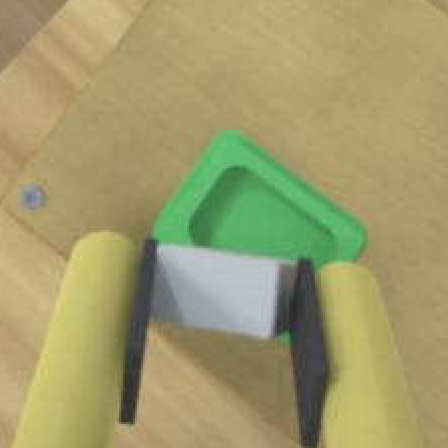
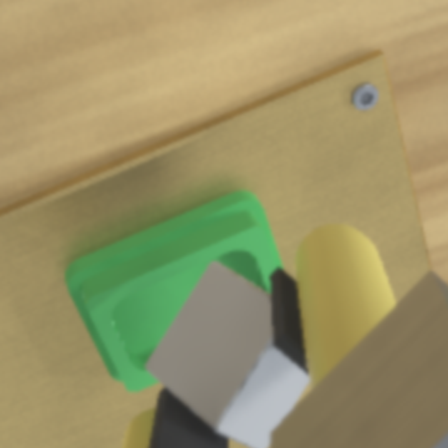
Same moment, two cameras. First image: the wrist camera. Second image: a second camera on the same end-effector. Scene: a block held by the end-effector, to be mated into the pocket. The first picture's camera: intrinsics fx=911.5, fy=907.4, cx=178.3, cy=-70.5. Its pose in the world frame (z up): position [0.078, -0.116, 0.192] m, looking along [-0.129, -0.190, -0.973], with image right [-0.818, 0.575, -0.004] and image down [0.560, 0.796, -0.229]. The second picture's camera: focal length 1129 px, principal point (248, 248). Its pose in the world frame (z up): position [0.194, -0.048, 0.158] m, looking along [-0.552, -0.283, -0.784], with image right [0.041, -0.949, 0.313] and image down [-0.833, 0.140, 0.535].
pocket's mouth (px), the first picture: (262, 237)
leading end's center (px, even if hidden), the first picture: (242, 287)
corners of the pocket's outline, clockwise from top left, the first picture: (233, 156), (346, 241), (293, 321), (179, 233)
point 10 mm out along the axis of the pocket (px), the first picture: (267, 242)
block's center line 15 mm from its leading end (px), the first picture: (222, 290)
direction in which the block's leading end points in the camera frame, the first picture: [0.29, 0.33, 0.90]
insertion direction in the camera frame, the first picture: [0.00, 0.23, 0.97]
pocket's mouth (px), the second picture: (193, 312)
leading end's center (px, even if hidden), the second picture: (200, 326)
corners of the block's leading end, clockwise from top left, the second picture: (211, 261), (255, 287), (190, 389), (144, 366)
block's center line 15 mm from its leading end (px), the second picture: (252, 365)
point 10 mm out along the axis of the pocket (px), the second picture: (210, 346)
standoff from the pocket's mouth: 14.4 mm
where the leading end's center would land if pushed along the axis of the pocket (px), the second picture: (177, 276)
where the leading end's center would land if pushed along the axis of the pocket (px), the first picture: (238, 276)
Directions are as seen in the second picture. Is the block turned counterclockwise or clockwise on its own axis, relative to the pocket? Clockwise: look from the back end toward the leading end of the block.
counterclockwise
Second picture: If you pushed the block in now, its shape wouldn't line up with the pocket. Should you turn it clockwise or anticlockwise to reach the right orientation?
Turn it clockwise.
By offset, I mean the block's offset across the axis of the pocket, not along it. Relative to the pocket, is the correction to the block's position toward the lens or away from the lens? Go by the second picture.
Away from the lens
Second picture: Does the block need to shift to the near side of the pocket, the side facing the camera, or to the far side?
far
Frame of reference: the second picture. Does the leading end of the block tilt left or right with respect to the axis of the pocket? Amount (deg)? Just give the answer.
17° left
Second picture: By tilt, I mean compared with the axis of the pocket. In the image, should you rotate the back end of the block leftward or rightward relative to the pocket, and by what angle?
Leftward, 17°
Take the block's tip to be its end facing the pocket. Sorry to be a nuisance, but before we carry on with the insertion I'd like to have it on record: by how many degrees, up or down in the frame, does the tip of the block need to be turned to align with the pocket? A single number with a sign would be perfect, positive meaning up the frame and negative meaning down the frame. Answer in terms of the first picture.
+7°
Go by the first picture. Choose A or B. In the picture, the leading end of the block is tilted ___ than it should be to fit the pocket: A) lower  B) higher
A
